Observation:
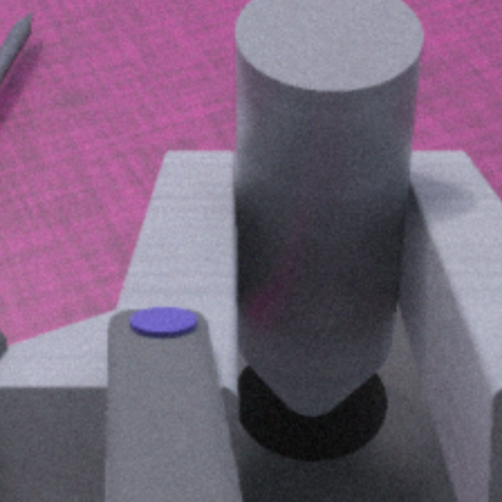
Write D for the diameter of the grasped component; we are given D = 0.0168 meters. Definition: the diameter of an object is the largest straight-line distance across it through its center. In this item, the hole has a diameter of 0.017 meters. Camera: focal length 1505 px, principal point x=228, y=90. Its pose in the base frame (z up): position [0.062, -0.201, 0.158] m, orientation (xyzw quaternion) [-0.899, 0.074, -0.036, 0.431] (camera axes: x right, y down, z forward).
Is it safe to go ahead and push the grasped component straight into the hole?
Yes. It's lined up and straight, so guide it straight in.
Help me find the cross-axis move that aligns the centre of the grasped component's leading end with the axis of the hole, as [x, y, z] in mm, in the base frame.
[0.0, 0.0, 0.0]
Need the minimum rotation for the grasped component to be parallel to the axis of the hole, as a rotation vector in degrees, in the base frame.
[0, 0, 0]
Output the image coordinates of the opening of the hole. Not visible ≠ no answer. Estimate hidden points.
x=310, y=398
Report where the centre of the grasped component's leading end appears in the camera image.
x=310, y=392
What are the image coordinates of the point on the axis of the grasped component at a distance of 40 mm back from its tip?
x=324, y=113
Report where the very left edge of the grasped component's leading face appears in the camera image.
x=281, y=390
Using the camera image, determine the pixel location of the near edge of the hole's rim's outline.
x=307, y=461
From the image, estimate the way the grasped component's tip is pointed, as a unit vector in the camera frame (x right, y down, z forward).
[0.00, 0.78, 0.63]
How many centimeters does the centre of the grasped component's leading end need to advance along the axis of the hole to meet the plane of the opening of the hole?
0.10 cm
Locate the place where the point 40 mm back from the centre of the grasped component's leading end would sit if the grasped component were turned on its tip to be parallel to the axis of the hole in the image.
x=325, y=112
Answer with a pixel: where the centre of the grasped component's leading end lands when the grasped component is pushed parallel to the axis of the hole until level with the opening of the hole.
x=310, y=398
